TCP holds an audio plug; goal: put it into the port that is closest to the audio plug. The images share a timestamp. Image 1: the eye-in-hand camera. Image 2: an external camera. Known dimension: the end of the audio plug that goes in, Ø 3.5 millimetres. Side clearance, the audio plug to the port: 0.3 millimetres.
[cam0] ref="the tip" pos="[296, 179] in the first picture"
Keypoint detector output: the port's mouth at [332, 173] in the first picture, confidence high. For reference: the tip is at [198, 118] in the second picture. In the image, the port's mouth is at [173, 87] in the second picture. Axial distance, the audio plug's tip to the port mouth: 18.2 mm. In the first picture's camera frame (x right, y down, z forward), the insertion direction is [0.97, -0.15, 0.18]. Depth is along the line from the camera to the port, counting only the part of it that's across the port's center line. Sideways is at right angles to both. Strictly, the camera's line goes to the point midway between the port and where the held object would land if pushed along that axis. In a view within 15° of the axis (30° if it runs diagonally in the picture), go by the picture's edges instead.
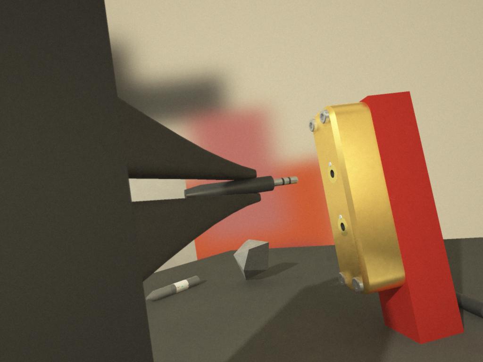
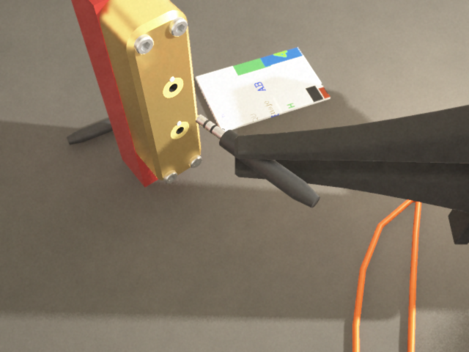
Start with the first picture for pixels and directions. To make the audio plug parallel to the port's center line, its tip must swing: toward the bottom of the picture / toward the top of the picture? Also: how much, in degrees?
up, 0.8 deg
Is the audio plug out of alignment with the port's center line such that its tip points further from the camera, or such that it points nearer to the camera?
further
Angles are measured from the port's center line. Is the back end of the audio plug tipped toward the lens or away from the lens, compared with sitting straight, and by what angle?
Toward the lens, 10.2°
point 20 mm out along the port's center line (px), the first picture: [294, 179]
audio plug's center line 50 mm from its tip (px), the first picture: [195, 193]
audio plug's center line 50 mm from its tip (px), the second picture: [304, 194]
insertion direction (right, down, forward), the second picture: [-0.61, -0.65, 0.45]
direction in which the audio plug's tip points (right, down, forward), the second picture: [-0.74, -0.55, 0.38]
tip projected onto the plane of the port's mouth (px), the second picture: [170, 89]
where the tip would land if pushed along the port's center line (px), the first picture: [331, 174]
